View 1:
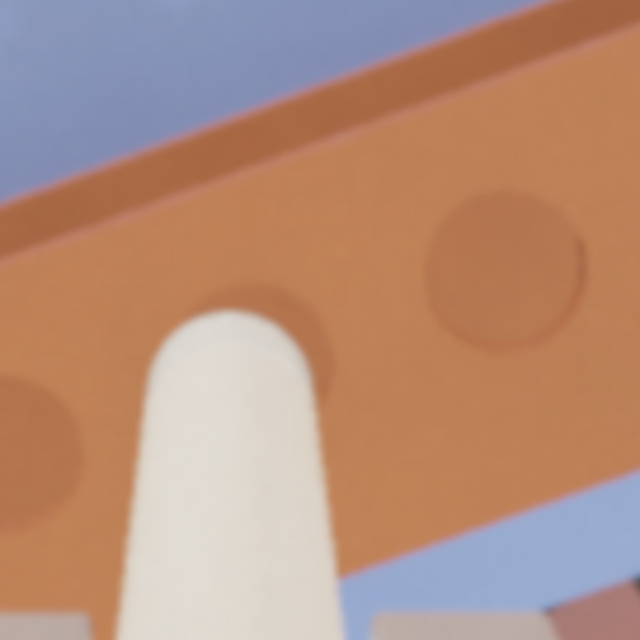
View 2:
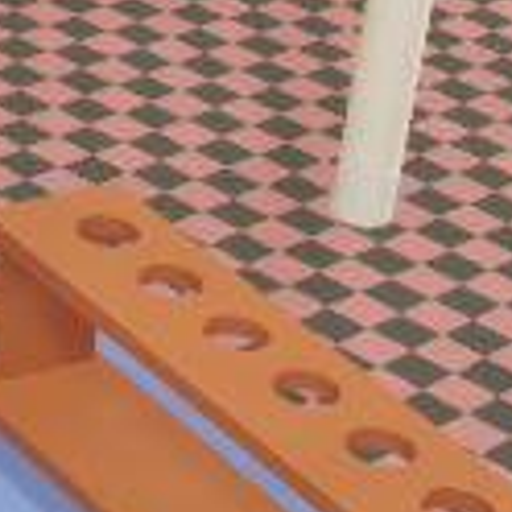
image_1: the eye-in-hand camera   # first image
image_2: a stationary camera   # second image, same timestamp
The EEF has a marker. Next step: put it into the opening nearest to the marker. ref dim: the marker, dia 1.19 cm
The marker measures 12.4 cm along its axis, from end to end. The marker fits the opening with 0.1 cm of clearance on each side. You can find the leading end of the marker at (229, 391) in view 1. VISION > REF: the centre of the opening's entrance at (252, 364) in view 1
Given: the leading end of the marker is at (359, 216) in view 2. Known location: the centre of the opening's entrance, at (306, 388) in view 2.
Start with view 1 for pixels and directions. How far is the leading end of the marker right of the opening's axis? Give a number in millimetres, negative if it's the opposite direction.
-2
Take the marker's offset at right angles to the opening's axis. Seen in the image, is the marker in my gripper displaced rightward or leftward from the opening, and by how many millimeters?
Leftward, 2 mm
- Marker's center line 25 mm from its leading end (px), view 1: (230, 470)
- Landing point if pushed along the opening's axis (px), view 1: (229, 301)
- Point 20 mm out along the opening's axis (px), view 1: (254, 414)
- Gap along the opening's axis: 37 mm
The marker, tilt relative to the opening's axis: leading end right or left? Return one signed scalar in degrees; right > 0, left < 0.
0
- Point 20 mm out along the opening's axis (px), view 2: (322, 299)
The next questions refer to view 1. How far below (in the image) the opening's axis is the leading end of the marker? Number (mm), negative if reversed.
-5
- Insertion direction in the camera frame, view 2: [-0.11, 0.90, 0.41]
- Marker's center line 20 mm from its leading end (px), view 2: (377, 122)
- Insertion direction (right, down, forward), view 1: [-0.01, -0.21, 0.98]
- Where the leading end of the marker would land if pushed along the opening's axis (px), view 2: (329, 382)
